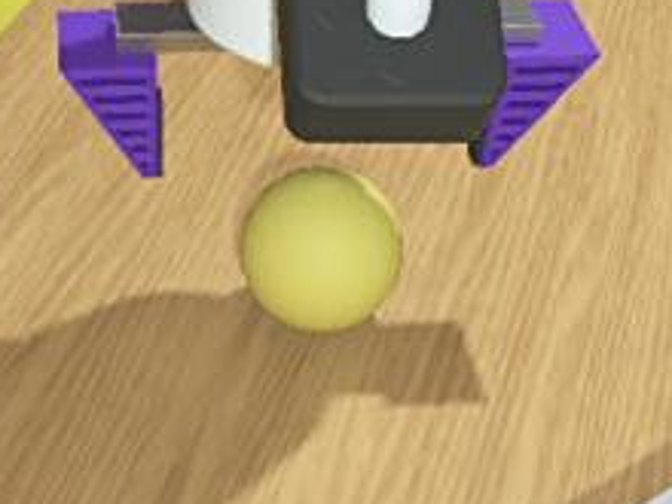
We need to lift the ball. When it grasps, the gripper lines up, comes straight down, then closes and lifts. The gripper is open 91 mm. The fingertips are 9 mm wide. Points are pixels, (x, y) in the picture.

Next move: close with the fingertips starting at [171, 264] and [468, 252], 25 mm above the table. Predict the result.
It's held firmly, and lifts cleanly.
